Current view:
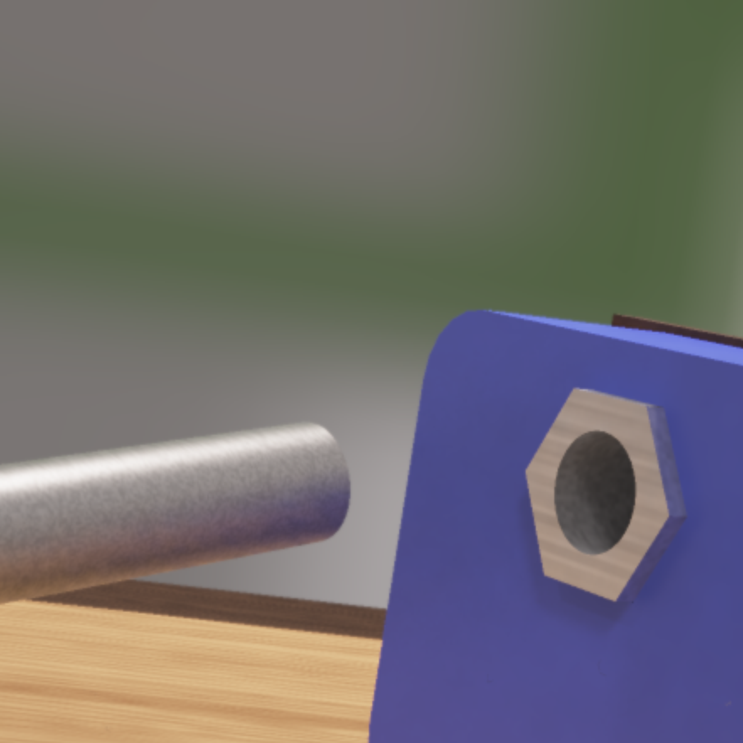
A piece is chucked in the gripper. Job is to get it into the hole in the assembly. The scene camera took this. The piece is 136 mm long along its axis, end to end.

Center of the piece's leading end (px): (309, 481)
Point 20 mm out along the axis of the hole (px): (443, 483)
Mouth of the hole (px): (594, 492)
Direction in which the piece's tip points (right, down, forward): [0.71, -0.05, 0.70]
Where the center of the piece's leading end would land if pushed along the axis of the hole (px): (630, 501)

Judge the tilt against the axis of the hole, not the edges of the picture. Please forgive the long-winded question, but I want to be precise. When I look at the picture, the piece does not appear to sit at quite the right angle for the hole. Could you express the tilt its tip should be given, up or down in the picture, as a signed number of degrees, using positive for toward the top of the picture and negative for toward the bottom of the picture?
-10°

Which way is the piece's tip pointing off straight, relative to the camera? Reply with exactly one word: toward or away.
away

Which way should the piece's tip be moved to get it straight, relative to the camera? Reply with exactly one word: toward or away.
toward

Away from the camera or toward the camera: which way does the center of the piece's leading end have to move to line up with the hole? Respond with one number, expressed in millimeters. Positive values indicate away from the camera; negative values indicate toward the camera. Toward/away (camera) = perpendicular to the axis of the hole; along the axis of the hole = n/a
5.8

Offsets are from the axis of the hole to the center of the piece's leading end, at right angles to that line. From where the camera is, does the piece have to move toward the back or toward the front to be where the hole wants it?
back
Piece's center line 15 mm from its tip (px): (180, 503)
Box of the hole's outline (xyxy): [554, 430, 635, 554]
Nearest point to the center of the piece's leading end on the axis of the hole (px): (276, 472)
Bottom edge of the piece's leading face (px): (313, 541)
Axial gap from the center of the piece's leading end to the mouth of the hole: 39.8 mm
